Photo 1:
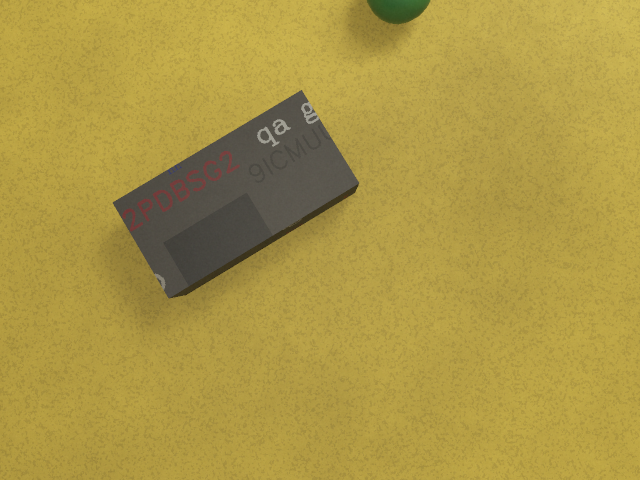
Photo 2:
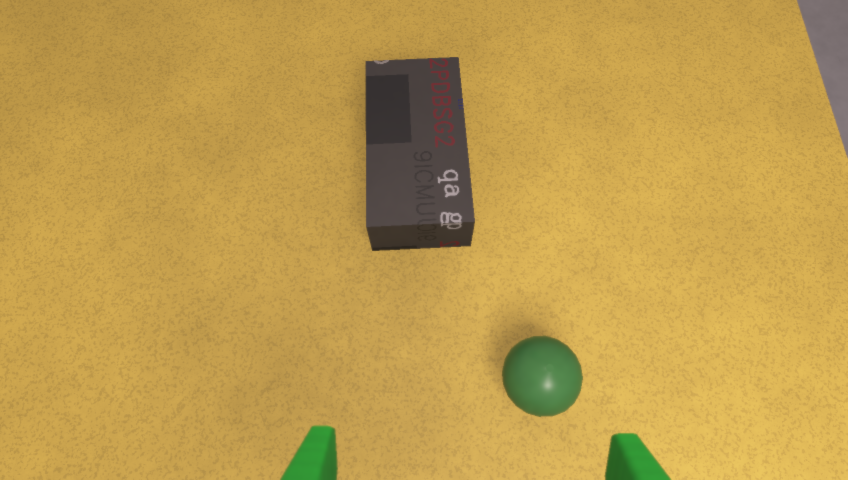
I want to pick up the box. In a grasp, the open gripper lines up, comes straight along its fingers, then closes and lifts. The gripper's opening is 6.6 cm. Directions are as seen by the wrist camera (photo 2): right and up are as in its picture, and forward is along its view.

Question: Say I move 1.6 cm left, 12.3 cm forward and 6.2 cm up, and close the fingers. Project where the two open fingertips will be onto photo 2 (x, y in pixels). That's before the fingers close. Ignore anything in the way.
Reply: (345, 217) and (483, 220)

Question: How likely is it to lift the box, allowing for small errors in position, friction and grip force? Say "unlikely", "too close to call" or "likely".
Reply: unlikely

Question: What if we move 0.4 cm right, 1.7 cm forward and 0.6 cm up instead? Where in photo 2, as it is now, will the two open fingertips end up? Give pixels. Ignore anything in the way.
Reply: (360, 403) and (600, 408)

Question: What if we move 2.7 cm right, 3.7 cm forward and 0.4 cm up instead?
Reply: (442, 391) and (653, 396)
